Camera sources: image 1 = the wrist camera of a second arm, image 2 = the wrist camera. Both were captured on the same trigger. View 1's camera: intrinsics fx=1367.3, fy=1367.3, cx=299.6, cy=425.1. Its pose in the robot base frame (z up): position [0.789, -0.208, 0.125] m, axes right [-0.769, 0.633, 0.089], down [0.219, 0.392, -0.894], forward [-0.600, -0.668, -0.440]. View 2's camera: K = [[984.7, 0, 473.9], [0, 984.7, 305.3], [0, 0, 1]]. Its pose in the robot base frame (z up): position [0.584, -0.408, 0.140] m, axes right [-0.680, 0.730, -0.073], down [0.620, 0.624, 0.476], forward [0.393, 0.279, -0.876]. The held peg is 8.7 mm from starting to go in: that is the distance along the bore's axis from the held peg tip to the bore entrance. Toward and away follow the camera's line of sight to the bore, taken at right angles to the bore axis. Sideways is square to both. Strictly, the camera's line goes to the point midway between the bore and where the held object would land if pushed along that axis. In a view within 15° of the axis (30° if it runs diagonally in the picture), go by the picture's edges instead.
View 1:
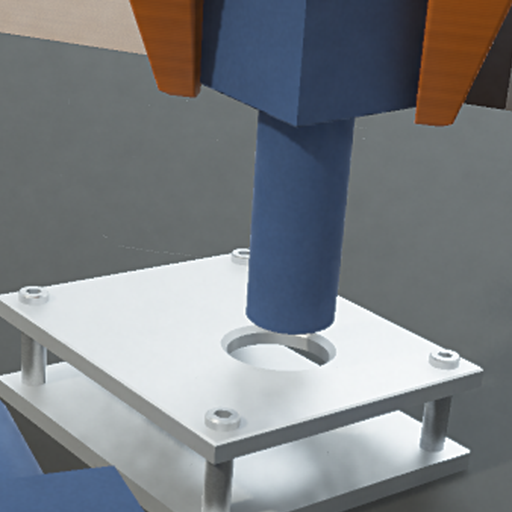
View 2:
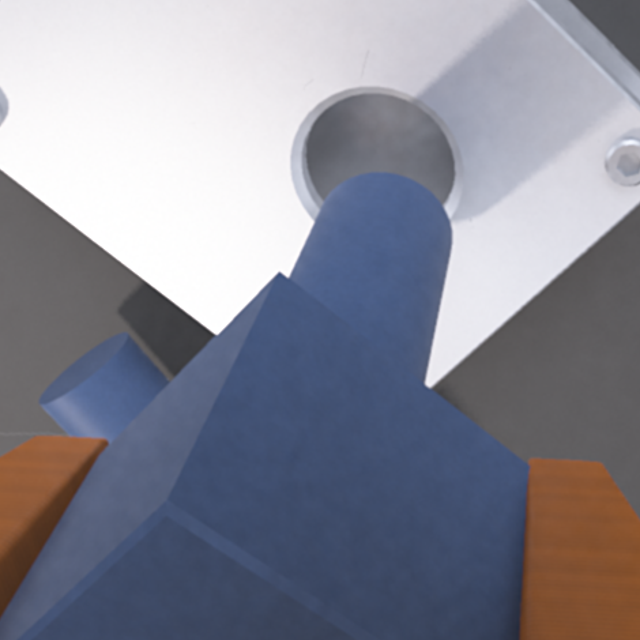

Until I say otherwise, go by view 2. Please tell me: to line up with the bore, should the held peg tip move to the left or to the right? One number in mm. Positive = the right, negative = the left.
-3.9

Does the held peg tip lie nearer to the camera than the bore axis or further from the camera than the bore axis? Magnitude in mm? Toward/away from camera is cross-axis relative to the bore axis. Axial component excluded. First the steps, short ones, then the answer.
View 2: leading end at (384, 235), bore at (376, 172)
View 1: leading end at (290, 314), bore at (278, 346)
Let g be the gap along the axis, d the offset away from view 2's camera, and s the offset to the right in view 2
s ≈ 3.9 mm
In view 2 it looks 6.5 mm out along the axis: 0.39 g + 0.92 d - 0.04 s = 6.5
In view 1 it looks 6.1 mm out along the axis: 0.92 g - 0.34 d - 0.19 s = 6.1
Solving: g = 8.7 mm, d = 3.5 mm
So: further, 3.5 mm

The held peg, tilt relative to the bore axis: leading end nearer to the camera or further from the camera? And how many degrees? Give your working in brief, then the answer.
Leading end at (384, 235)
50 mm back along its center line: (288, 529)
If it were straight, that would be at (287, 500)
The difference has a component of 27.7 px further from the camera
At about 9.65 px/mm, that's 27.7 / 9.65 = 2.9 mm
Its back end leans asin(2.9 / 50) = 3° that way, so its leading end points nearer to the camera
So: nearer, 3°
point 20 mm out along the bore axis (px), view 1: (287, 247)
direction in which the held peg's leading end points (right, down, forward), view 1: [-0.08, 0.87, 0.49]
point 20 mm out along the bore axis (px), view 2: (347, 237)
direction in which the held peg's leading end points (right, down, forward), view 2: [0.08, -0.53, 0.85]
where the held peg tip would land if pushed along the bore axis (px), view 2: (394, 207)
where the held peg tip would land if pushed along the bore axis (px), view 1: (286, 357)

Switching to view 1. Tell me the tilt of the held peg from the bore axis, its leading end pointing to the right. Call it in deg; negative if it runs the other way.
1
